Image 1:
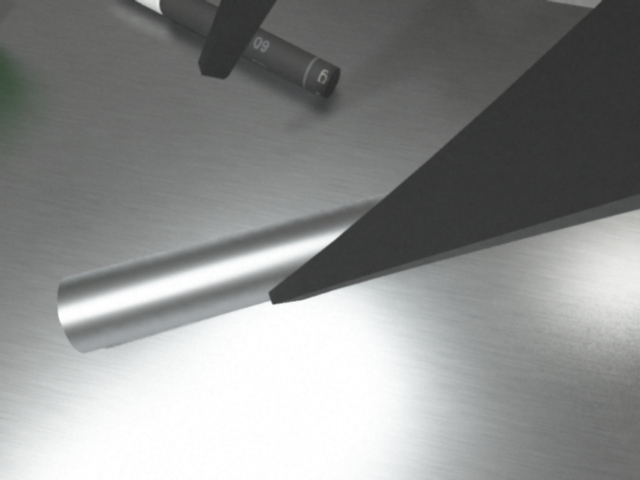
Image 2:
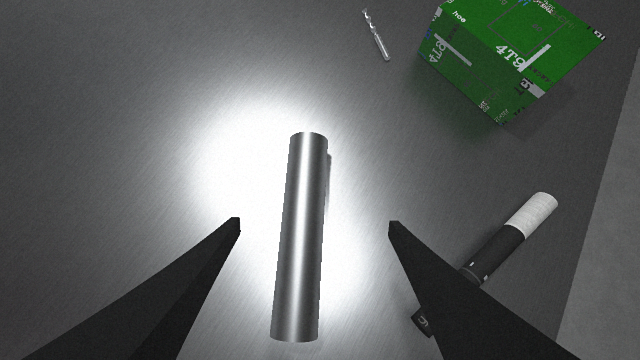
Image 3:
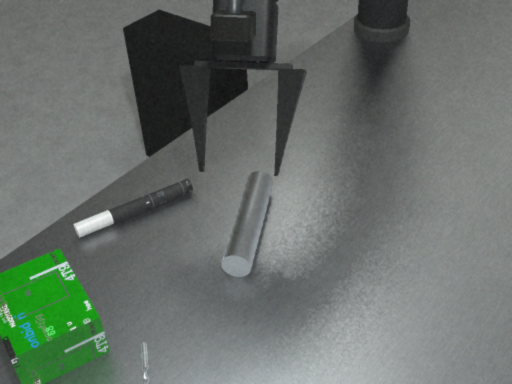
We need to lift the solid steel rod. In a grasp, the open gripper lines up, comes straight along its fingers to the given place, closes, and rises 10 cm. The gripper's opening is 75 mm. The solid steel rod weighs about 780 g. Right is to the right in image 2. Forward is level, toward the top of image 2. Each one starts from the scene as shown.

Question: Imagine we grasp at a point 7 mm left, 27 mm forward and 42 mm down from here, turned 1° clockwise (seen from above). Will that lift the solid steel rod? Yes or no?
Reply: No

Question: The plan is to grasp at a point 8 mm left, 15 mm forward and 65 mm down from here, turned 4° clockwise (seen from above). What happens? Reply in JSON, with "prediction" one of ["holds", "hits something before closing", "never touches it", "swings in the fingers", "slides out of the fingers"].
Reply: {"prediction": "holds"}

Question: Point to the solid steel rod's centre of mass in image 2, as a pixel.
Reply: [302, 227]

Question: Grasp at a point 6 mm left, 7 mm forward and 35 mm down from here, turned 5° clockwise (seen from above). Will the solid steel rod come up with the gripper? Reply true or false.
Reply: false

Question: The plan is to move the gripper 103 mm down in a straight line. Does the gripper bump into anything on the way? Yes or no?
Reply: Yes

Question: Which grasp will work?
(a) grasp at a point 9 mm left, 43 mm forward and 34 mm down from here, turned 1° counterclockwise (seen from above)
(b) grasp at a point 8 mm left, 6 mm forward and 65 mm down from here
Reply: (b)

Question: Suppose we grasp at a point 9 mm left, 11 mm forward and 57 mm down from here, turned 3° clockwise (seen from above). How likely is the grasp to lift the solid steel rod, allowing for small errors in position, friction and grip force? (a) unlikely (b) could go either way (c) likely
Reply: c

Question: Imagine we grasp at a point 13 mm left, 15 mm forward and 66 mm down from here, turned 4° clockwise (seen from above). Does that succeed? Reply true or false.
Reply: true

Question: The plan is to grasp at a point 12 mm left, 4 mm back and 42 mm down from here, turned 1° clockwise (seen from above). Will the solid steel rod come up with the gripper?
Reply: No

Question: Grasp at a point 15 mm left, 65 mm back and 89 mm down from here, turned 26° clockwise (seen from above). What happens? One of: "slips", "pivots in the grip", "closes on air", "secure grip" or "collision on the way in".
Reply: collision on the way in

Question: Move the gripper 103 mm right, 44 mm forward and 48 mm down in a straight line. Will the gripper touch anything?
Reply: No.

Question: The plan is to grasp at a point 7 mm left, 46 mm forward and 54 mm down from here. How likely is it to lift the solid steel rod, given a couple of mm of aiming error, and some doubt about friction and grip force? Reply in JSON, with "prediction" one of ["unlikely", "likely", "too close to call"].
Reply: {"prediction": "too close to call"}
